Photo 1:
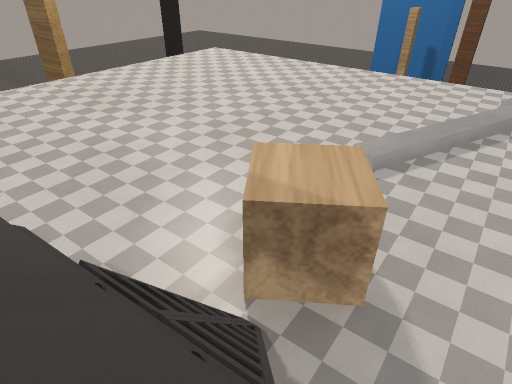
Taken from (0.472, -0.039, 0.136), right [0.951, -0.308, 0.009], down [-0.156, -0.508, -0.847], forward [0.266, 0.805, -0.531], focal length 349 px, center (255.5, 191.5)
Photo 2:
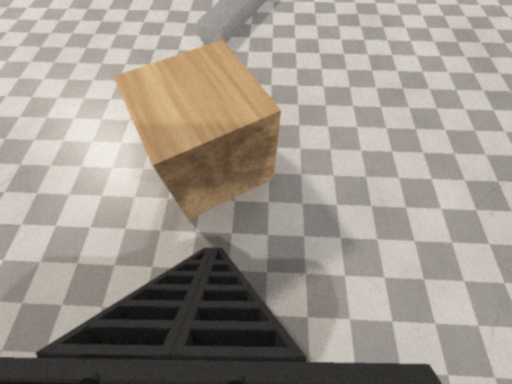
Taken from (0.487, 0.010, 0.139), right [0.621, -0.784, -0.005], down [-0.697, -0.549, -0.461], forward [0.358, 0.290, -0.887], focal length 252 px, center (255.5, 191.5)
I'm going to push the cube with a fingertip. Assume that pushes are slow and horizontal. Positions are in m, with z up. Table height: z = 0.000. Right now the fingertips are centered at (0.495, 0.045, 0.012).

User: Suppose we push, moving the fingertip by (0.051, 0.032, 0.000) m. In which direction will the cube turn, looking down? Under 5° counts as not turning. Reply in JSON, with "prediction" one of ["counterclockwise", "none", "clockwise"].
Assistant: {"prediction": "counterclockwise"}

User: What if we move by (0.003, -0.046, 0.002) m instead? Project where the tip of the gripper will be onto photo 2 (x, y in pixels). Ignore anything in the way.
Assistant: (295, 318)
